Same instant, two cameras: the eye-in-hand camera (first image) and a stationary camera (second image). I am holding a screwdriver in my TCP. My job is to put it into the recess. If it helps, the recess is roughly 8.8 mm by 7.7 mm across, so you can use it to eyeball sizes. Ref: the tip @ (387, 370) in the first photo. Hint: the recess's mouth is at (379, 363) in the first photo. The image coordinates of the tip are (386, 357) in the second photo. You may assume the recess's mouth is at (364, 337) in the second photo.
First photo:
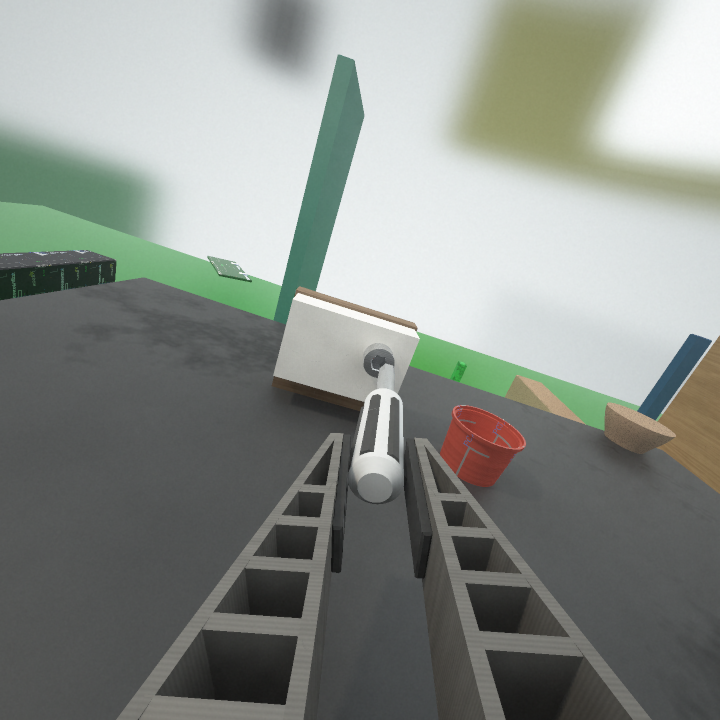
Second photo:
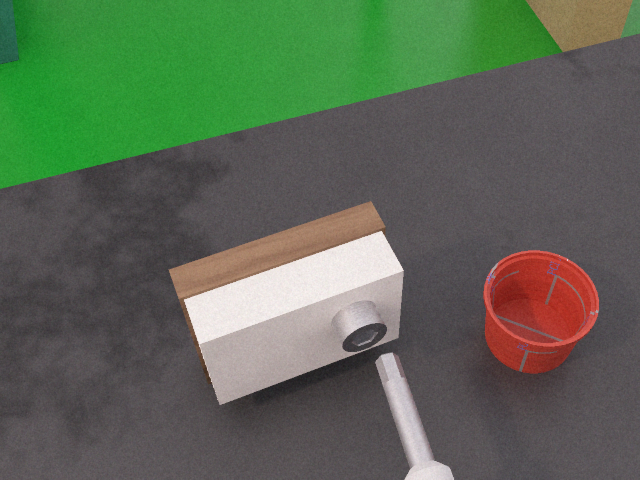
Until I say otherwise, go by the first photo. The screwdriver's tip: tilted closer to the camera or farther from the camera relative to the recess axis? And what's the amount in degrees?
4 degrees farther
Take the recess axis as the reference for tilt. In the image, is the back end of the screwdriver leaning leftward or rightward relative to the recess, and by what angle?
Leftward, 6°
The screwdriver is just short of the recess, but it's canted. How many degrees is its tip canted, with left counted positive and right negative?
-6°
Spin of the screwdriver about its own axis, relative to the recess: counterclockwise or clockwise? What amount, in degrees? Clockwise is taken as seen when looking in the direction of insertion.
2 degrees counterclockwise
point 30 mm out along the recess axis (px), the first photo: (383, 387)
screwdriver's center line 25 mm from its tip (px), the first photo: (385, 389)
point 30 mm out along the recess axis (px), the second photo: (401, 412)
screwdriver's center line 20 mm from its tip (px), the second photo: (404, 410)
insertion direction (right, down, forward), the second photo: [-0.37, -0.74, 0.56]
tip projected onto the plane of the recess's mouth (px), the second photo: (373, 332)
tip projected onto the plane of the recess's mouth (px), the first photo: (385, 363)
